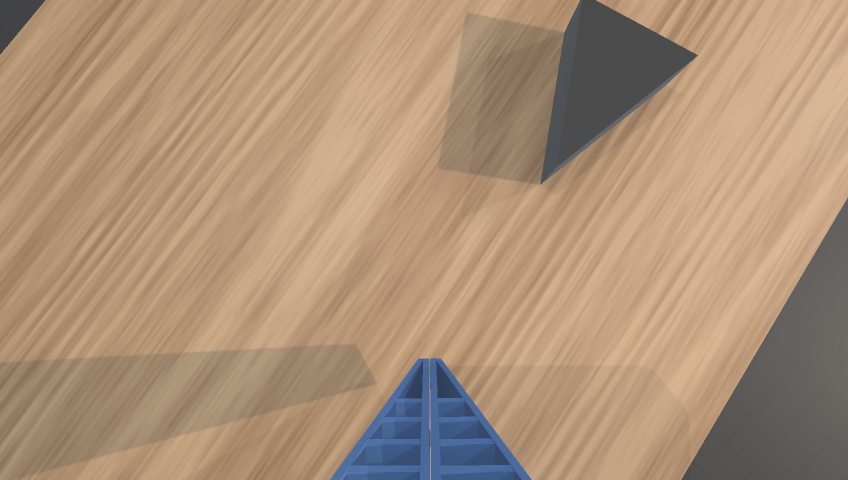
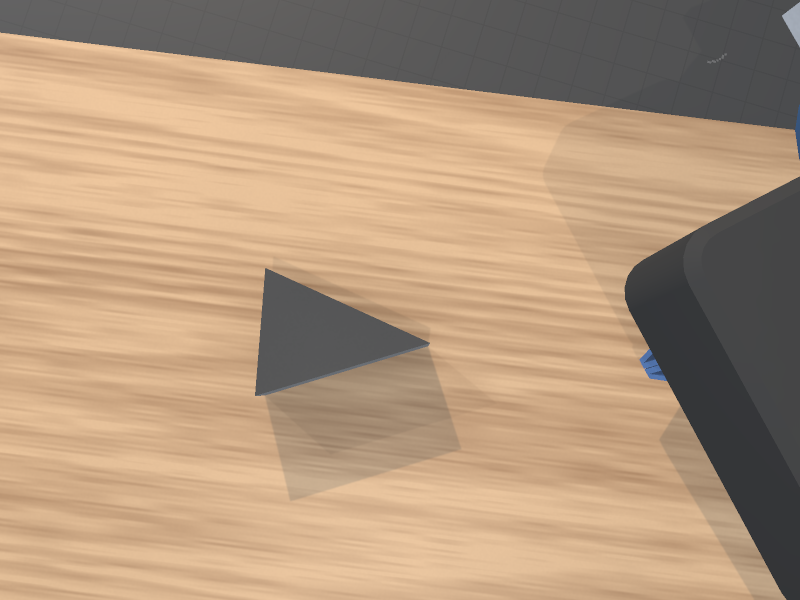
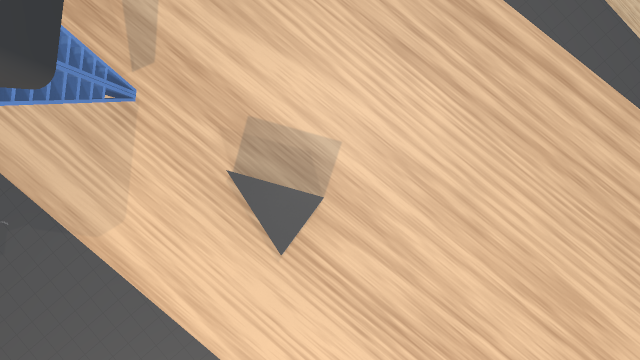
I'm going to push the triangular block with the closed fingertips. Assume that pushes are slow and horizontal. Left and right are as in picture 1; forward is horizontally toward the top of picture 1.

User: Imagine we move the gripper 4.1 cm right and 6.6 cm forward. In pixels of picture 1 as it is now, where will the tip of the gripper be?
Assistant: (578, 128)

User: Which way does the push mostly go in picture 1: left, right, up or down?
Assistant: up

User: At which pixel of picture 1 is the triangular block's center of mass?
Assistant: (600, 86)

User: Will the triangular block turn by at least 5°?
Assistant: No

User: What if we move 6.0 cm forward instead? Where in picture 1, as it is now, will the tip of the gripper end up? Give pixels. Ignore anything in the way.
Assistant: (429, 151)

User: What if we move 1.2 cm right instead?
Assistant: (476, 377)
